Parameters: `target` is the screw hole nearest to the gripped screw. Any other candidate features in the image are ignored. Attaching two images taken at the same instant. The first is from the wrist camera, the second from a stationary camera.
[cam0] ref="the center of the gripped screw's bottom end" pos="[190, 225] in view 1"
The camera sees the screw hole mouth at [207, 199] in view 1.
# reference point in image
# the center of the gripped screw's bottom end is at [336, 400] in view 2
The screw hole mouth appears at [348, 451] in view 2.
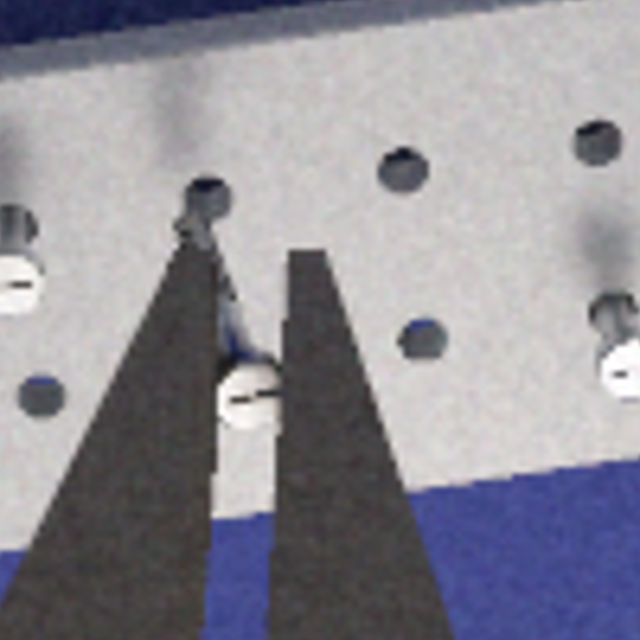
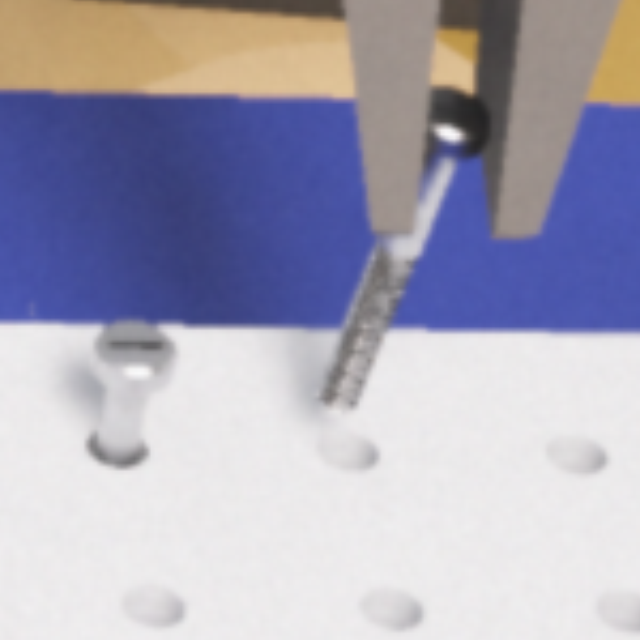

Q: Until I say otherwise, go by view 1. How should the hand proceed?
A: Swing the gripped screw's rear end 8° to the left, pivoting on its tip. Move the gripped screw 1.5 mm to the right. Then slide it straight in.
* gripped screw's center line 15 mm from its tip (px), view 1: [225, 322]
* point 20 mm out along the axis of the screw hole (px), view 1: [219, 330]
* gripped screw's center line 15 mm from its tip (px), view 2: [404, 230]
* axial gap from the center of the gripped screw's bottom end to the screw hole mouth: 4.3 mm
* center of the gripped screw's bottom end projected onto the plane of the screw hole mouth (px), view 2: [326, 448]
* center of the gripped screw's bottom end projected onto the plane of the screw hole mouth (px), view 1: [188, 199]
